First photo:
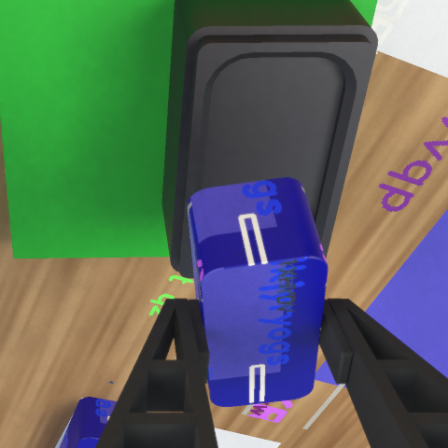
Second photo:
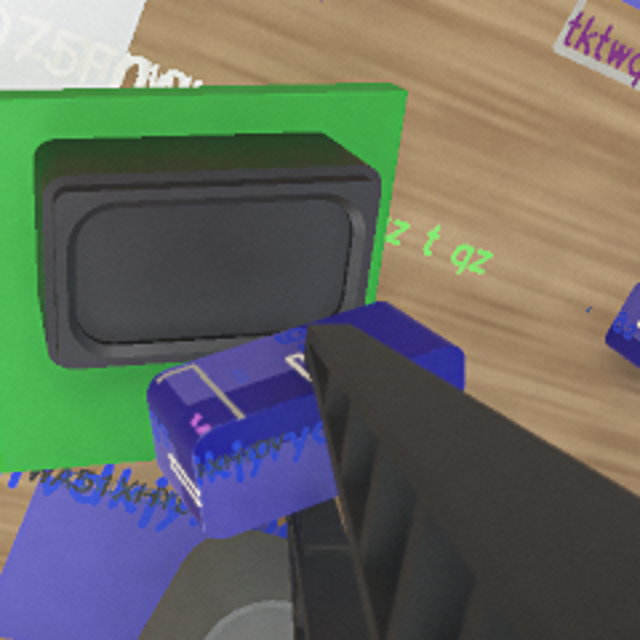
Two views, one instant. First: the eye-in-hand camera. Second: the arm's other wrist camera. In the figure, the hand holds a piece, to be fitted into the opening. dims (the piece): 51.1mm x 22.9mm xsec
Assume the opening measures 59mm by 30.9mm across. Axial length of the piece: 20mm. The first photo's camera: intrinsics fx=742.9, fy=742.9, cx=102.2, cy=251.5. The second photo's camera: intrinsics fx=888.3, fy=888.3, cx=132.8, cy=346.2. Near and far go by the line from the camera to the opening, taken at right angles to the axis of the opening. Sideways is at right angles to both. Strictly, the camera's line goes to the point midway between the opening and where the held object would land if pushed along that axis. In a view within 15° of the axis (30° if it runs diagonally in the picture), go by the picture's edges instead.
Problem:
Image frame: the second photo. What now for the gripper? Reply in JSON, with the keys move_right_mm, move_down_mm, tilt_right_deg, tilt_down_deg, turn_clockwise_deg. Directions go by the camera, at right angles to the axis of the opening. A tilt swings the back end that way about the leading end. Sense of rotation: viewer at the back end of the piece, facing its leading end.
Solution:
{"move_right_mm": -4.5, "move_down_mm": -9.8, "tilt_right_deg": -11, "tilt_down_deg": 1, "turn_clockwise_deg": 9}
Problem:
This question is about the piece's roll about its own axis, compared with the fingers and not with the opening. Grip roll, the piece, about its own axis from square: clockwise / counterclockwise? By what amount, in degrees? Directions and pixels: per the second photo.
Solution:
Counterclockwise, 9°
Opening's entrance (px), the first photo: (266, 173)
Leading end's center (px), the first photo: (245, 264)
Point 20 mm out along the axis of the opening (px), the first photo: (284, 221)
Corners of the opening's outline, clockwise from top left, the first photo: (216, 61), (354, 60), (308, 265), (194, 266)
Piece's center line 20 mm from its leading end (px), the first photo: (262, 341)
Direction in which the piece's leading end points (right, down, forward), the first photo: [-0.04, -0.76, 0.65]
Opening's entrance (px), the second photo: (217, 277)
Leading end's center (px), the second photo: (278, 387)
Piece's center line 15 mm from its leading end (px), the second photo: (320, 427)
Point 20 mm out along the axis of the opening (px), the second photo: (243, 319)
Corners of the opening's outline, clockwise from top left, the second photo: (75, 212), (361, 201), (342, 334), (78, 352)
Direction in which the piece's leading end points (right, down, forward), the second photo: [-0.35, -0.42, 0.84]
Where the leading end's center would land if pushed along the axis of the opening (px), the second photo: (235, 318)
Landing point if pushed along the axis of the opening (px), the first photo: (225, 189)
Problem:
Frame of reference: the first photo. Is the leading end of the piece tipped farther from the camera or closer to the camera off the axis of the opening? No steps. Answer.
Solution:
Closer
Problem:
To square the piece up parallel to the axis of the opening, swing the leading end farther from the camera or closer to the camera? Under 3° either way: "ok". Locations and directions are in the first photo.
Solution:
Farther
